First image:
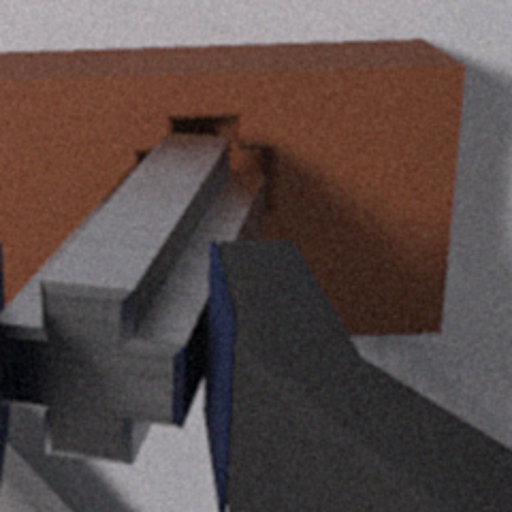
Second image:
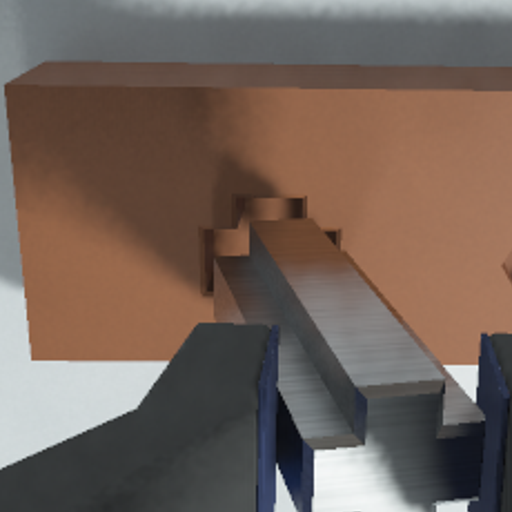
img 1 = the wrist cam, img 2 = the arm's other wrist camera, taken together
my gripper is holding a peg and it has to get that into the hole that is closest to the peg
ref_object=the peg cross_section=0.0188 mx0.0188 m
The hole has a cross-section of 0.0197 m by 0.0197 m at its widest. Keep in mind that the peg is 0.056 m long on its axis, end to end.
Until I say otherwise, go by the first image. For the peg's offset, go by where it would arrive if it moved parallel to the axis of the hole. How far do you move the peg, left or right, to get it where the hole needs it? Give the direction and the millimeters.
2 mm right
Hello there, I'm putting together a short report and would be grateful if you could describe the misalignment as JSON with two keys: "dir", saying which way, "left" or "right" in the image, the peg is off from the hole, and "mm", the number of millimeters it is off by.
{"dir": "left", "mm": 2}
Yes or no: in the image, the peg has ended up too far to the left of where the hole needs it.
Yes
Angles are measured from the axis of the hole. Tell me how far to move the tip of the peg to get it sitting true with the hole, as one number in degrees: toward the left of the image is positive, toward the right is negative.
15.2°
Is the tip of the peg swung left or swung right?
It's swung right.
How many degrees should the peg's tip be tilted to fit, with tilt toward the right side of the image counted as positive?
-15.2°
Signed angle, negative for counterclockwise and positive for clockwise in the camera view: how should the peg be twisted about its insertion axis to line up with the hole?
-1.5°
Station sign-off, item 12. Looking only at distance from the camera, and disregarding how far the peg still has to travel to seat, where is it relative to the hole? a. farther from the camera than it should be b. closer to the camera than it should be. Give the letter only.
b
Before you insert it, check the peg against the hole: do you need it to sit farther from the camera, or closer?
Farther
